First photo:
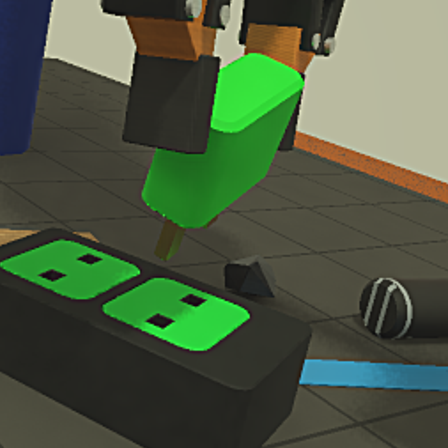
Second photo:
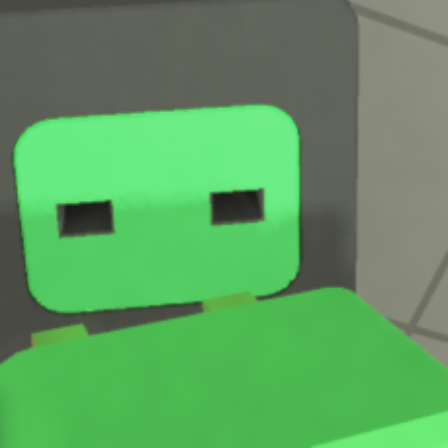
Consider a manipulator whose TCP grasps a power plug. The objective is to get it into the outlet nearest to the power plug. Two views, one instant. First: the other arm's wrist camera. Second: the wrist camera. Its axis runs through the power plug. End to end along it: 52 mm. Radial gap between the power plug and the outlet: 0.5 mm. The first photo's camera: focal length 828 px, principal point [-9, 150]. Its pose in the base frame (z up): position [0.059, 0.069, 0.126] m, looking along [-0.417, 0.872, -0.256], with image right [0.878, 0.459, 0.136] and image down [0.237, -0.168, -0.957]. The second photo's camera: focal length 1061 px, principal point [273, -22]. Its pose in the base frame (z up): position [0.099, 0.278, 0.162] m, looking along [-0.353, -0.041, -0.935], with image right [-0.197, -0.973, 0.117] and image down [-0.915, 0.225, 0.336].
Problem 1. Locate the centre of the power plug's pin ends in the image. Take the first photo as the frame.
[185, 237]
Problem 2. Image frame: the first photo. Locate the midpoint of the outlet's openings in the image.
[177, 310]
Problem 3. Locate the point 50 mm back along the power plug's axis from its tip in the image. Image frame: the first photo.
[240, 91]
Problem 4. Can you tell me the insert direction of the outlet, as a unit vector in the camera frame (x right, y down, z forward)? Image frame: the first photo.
[-0.14, 0.96, 0.26]
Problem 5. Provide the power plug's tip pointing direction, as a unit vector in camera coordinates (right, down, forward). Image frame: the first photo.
[-0.14, 0.80, 0.58]
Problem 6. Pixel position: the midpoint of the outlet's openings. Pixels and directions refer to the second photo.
[162, 213]
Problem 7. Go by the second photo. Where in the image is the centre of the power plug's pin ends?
[143, 325]
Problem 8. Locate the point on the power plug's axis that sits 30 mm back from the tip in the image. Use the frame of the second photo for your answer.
[219, 439]
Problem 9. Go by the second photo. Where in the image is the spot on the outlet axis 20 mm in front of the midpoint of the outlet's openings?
[165, 297]
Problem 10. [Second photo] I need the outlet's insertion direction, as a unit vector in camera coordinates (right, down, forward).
[-0.12, -0.34, 0.93]
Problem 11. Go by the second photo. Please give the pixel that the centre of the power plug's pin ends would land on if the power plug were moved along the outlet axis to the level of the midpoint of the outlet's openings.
[143, 233]
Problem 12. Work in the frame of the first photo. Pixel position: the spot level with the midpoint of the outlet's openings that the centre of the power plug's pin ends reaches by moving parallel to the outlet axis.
[171, 303]
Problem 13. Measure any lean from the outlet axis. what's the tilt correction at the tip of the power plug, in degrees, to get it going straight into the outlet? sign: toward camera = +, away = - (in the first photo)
+20°
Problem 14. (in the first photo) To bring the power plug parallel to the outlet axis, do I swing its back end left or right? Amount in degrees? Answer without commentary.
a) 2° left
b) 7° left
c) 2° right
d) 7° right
b
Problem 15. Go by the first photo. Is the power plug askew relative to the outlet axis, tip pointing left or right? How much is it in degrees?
left, 7°
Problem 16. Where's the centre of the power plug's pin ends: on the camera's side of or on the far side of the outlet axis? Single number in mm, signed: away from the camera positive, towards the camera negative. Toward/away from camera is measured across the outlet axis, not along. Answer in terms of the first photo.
3.9
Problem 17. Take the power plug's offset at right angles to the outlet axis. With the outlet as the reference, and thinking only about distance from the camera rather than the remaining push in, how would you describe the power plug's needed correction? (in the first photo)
Closer to the camera
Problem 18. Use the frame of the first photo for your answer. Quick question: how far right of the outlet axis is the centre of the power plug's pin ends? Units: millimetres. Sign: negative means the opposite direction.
-1.9
